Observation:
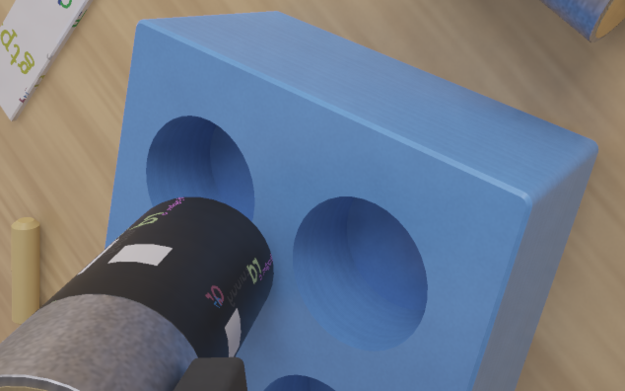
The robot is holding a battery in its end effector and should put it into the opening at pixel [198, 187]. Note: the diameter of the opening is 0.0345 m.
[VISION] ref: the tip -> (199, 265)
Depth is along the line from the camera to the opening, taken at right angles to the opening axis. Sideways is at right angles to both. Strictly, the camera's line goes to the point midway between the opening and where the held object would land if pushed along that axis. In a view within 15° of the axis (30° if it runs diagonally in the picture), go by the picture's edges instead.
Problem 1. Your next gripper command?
Swing the battery's back end 15 deg toward the top of the picture and 20 deg further from the camera, pivoting on its tip. Move the battery 16.7 mm toward the top of the picture and 3.5 mm further from the camera. Then guide it straight in.
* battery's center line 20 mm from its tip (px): (160, 315)
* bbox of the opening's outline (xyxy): [146, 115, 254, 256]
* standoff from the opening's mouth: 10.5 mm
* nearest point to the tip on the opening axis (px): (162, 199)
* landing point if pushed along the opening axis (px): (234, 249)
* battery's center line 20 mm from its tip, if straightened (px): (121, 302)
